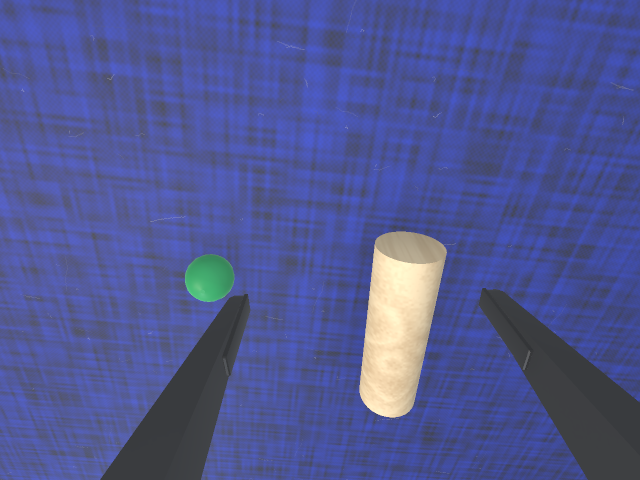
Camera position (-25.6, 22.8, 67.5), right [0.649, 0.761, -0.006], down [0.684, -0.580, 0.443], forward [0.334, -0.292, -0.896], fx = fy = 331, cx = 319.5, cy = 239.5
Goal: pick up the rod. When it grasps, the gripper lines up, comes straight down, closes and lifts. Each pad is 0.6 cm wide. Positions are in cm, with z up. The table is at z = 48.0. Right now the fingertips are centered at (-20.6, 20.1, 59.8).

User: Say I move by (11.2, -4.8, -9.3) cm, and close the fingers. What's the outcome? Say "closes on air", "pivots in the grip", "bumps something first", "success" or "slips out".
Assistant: success

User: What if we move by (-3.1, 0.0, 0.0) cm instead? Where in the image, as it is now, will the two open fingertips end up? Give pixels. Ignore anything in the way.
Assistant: (160, 225) and (418, 217)

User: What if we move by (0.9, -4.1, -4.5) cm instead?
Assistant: (220, 300) and (364, 296)

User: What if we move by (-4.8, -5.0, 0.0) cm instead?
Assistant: (2, 290) and (232, 284)

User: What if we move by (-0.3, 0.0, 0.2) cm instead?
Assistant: (240, 301) and (478, 295)
